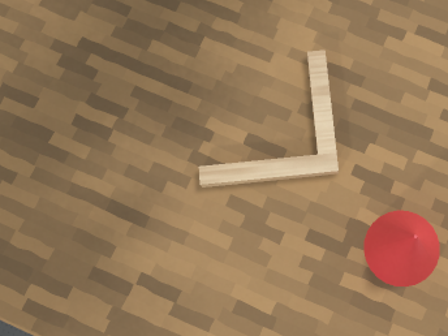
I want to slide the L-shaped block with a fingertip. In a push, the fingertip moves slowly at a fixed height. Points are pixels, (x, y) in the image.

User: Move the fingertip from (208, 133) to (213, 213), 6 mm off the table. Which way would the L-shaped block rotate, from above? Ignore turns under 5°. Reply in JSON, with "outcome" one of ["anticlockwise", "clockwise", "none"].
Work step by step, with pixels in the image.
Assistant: In the image, it goes mostly down.
The center of mass is at (292, 139).
The push's line passes left of the center of mass.
Pushing down, left of the center of mass, turns it counterclockwise.
Answer: {"outcome": "anticlockwise"}
